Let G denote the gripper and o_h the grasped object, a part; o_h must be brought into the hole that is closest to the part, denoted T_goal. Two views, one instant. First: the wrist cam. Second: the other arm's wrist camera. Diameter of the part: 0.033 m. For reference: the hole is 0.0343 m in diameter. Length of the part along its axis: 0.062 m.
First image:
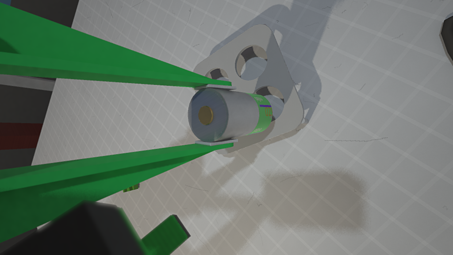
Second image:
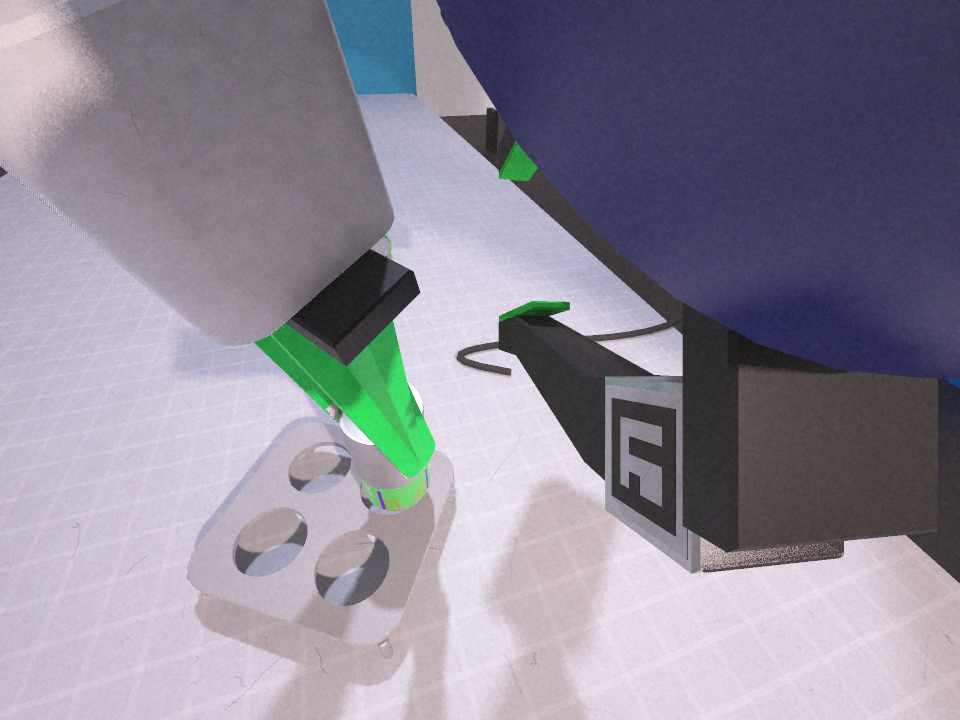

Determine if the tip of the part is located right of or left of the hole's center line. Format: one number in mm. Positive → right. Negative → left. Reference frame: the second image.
3.5
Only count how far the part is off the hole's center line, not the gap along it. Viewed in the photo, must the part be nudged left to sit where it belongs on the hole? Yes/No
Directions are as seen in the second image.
Yes
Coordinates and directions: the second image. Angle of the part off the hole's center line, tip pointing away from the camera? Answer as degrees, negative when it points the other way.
6.6
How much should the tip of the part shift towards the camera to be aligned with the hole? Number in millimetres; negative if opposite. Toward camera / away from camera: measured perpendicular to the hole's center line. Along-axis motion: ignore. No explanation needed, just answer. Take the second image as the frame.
-9.7
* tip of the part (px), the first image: (254, 113)
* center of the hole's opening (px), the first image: (265, 104)
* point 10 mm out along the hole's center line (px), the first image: (261, 103)
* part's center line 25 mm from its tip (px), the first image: (238, 114)
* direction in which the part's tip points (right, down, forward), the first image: [0.59, -0.07, 0.81]
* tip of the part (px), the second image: (397, 478)
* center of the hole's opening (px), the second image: (391, 485)
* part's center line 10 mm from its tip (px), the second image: (395, 469)
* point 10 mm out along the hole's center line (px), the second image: (389, 475)
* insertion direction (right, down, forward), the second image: [-0.02, 0.75, 0.66]
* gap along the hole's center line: 19.4 mm
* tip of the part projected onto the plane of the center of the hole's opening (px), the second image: (401, 499)
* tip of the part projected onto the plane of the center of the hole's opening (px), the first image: (262, 115)
